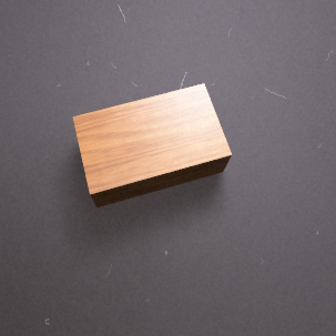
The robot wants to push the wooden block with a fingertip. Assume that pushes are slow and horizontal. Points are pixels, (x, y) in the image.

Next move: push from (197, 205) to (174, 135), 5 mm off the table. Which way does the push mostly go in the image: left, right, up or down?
up

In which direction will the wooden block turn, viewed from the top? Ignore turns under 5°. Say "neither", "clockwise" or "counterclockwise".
counterclockwise
